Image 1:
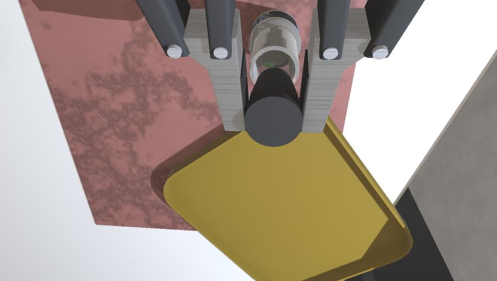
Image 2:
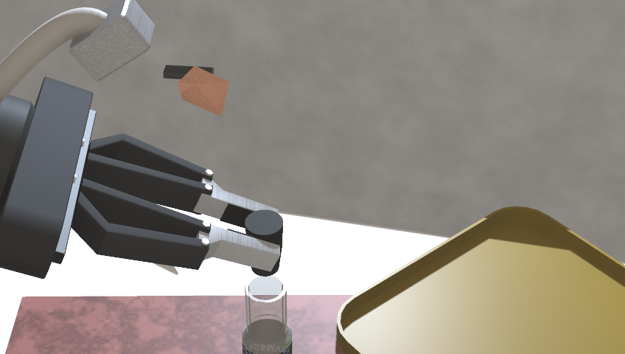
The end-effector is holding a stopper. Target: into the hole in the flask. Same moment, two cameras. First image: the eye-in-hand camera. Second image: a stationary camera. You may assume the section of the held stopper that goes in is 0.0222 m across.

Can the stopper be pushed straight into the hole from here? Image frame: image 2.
Yes. It's lined up and straight, so slide it straight in.
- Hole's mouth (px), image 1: [274, 70]
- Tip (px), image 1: [274, 84]
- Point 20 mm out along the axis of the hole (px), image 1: [274, 85]
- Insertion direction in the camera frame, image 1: [0.07, -0.55, 0.83]
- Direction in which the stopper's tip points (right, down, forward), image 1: [0.07, -0.55, 0.83]
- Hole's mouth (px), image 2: [265, 287]
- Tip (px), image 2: [265, 266]
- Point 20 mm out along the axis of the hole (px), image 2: [265, 265]
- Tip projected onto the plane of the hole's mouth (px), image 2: [265, 287]
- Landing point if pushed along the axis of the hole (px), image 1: [274, 70]
